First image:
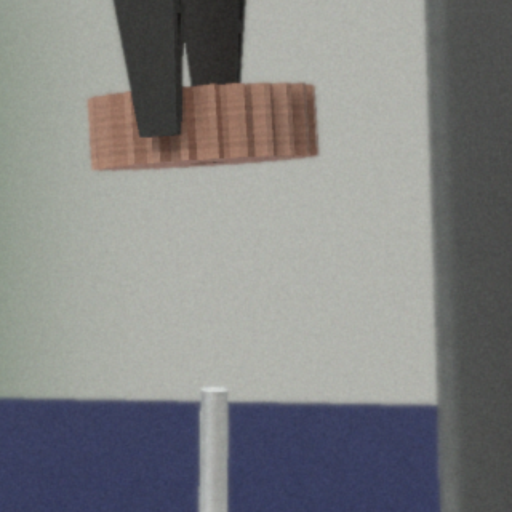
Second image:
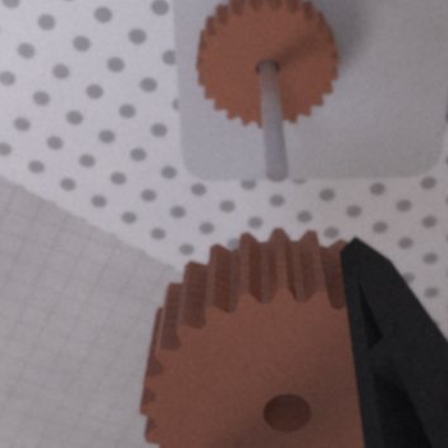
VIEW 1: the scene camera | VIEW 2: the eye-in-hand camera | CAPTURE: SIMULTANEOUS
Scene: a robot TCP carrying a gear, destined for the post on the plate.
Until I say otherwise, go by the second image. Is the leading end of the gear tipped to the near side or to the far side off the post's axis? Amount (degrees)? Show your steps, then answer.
Leading end at (282, 340)
10 mm back along its center line: (285, 388)
If it were straight, that would be at (286, 395)
The difference has a component of 5.9 px to the near side
At about 4.03 px/mm, that's 5.9 / 4.03 = 1.5 mm
Its tail end leans asin(1.5 / 10) = 9° that way, so its leading end points to the far side
=> far side, 9°
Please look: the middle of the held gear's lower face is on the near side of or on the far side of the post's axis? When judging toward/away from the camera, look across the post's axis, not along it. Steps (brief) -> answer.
The second image: leading end at (282, 340), post at (277, 173)
The first image: leading end at (205, 163), post at (214, 389)
Let g be the gap along the axis, d the offset away from the second image's camera, and s the offset to the right in the second image
s ≈ -1.9 mm
In the second image it looks 28.8 mm out along the axis: 0.64 g + 0.77 d + 0.01 s = 28.8
In the first image it looks 46.1 mm out along the axis: 0.98 g - 0.16 d + 0.09 s = 46.1
Solving: g = 47.0 mm, d = -1.6 mm
=> near side
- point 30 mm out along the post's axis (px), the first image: (216, 245)
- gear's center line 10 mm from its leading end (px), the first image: (202, 114)
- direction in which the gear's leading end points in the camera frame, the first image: [0.06, 1.00, 0.01]
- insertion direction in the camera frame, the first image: [-0.01, 0.99, 0.14]
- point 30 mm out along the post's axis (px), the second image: (286, 270)
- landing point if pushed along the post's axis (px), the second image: (269, 168)
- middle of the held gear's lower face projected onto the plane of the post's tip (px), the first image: (202, 388)
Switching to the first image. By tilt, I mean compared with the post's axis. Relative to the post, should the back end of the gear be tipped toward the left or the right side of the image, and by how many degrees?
Toward the right side, 4 degrees
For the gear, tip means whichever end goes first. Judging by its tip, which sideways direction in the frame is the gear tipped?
Right
